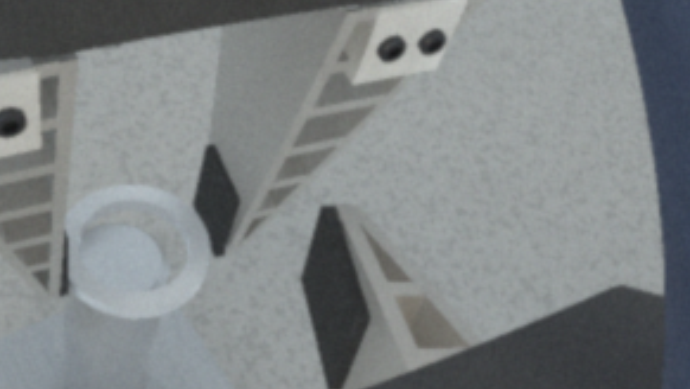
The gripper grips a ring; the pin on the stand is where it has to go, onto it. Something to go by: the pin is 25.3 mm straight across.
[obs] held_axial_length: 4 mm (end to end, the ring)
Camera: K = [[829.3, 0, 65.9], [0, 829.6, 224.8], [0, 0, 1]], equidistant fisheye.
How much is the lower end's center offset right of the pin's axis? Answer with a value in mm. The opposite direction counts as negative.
3.6

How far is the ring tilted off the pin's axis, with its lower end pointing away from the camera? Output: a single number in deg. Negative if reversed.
0

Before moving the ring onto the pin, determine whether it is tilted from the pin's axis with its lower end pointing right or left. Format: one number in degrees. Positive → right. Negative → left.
0

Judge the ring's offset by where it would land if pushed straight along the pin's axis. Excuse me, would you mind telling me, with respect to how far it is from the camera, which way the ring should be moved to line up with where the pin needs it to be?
Nearer the camera

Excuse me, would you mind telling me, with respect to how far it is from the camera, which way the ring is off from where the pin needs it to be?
Too far from the camera
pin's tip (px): x=117, y=260
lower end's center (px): x=133, y=253
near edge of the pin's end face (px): x=112, y=298
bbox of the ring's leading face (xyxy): [58, 195, 207, 318]
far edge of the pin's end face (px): x=121, y=224
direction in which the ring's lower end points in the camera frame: [0.00, 0.59, 0.80]
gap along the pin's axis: 1.4 mm
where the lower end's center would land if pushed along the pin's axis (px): x=132, y=257
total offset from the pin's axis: 3.8 mm
